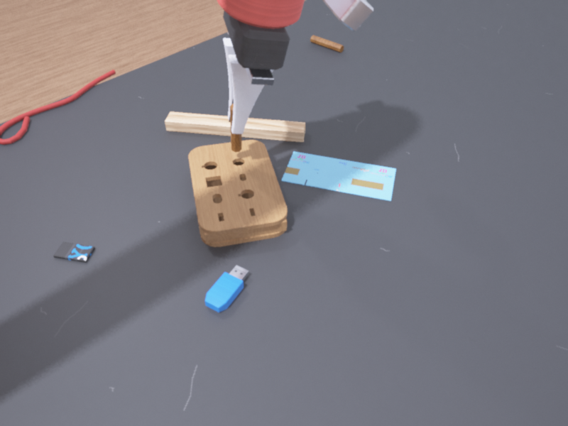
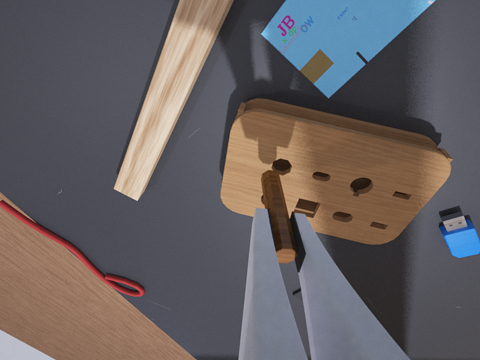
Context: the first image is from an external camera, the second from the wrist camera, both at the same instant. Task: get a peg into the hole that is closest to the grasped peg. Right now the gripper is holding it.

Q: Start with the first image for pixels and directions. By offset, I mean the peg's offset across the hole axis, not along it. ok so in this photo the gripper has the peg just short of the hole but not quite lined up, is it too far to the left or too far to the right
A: too far to the left

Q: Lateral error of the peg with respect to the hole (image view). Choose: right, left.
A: Left

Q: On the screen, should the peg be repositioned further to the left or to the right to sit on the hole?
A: It should be repositioned further to the right.

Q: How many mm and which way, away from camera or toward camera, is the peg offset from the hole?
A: 6.1 mm away from the camera.

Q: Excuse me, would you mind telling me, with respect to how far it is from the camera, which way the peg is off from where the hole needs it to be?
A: Too far from the camera

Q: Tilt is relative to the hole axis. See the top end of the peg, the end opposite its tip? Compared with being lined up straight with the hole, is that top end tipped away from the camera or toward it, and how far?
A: Toward the camera, 11 degrees.

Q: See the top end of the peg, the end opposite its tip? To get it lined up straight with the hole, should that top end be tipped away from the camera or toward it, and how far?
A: Away from the camera, 11 degrees.
